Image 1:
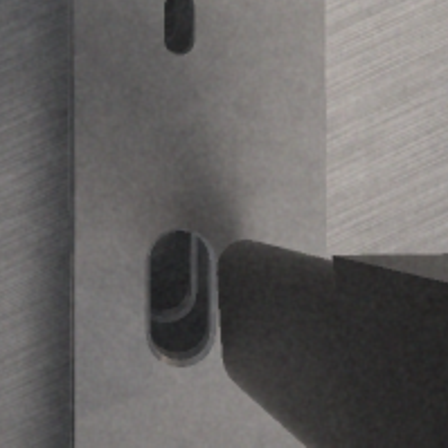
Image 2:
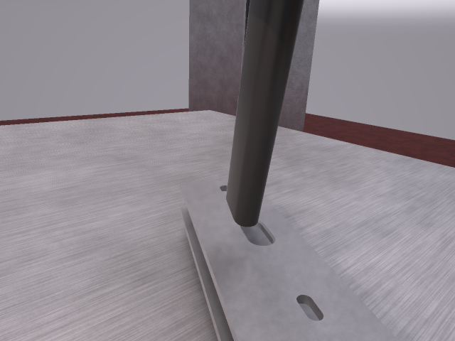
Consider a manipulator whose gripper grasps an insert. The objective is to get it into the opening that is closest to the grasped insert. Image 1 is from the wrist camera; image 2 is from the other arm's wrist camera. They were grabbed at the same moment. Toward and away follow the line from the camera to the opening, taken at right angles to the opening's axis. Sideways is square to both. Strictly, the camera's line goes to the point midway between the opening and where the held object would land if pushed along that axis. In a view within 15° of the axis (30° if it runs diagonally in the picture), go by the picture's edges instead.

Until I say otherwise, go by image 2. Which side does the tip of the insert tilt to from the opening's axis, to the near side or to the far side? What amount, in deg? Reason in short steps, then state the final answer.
If it were straight, the insert would be seen about 65° from end-on
It's seen about 49° from end-on
Its rear end leans 65 - 49 = 16° to the near side, so its tip points to the far side
So: 16° to the far side
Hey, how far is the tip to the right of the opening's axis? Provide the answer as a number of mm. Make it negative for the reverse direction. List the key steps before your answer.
Tip at (241, 208), opening at (256, 231)
Gap along the axis ≈ 12.9 mm
Pushed straight in, it lands at (239, 236)
Its miss has a component of 16.1 px left
Scale that way ≈ 2.42 px/mm
Offset = 16.1 / 2.42 = 6.7 mm
So: -6.7
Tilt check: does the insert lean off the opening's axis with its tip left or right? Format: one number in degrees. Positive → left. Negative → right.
5
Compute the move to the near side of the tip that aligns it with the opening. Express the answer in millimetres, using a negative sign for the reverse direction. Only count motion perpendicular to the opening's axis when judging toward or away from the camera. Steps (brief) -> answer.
Image 2: tip at (241, 208), opening at (256, 231)
Image 1: tip at (251, 314), opening at (180, 297)
Let g be the gap along the axis, d the offset away from image 2's camera, and s the offset to the right in image 2
s ≈ -6.6 mm
In image 2 it looks 8.4 mm out along the axis: 0.87 g + 0.49 d + 0.01 s = 8.4
In image 1 it looks 8.7 mm across the axis (right is positive): -0.69 d - 0.72 s = 8.7
Solving: g = 13.0 mm, d = -5.7 mm
So: -5.7
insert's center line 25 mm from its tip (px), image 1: (306, 344)
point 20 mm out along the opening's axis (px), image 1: (206, 357)
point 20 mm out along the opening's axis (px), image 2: (260, 187)
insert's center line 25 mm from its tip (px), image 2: (250, 154)
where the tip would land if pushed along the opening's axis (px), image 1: (230, 279)
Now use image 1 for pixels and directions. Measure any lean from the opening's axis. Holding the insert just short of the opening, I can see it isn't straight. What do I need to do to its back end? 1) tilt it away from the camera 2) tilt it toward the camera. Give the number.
1
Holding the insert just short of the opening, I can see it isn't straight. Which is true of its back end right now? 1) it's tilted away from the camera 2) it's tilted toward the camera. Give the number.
2
